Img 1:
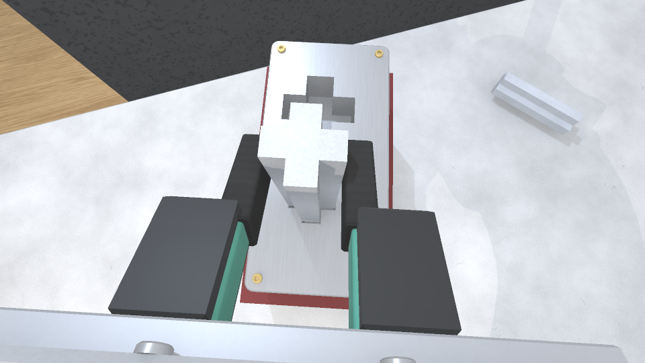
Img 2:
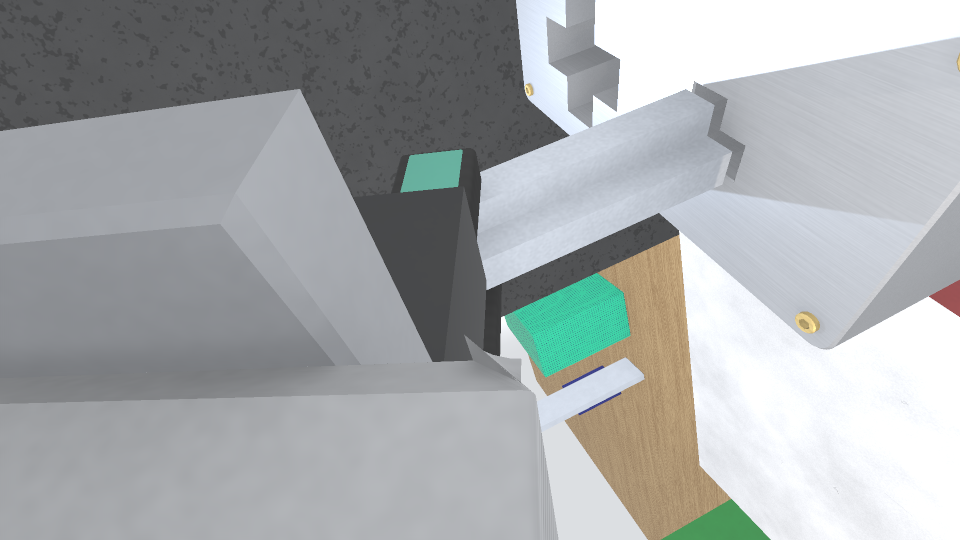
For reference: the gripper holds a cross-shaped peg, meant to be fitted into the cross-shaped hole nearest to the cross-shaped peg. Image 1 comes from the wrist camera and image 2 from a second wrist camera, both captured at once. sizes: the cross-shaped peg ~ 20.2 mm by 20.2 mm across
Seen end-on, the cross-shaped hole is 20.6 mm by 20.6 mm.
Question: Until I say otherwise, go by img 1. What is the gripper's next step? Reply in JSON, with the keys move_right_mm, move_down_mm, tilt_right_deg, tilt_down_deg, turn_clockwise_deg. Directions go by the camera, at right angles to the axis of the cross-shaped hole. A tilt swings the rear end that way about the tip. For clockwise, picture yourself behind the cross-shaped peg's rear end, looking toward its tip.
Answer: {"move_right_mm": 0.1, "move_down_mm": 0.0, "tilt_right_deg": 0, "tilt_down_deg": 0, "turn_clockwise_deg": 0}
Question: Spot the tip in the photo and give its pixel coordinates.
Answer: x=312, y=198
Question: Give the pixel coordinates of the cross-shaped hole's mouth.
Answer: x=312, y=199
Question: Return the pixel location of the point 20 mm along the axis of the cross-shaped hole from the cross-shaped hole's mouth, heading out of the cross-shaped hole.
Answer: x=310, y=190
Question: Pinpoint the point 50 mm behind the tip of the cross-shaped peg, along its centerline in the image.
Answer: x=306, y=165
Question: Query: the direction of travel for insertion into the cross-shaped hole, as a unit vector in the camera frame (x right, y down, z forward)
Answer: [0.00, 0.24, 0.97]
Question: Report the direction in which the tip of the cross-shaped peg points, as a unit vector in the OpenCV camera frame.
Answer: [0.00, 0.24, 0.97]
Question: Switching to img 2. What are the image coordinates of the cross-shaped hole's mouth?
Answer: x=698, y=139
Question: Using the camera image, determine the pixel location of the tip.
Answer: x=689, y=143
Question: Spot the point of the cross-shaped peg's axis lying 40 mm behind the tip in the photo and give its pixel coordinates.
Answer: x=513, y=218
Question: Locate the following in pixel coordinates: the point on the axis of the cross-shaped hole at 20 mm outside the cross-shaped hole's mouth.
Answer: x=614, y=175
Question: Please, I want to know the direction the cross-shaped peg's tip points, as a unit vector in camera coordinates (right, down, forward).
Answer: [0.91, -0.40, 0.15]
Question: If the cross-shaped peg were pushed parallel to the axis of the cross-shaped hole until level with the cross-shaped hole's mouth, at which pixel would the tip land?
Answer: x=698, y=139
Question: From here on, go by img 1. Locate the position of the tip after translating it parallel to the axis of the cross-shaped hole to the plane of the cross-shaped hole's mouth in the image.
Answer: x=312, y=199
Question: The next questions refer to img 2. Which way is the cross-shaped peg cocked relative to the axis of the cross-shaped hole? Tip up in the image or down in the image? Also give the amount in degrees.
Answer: 0°
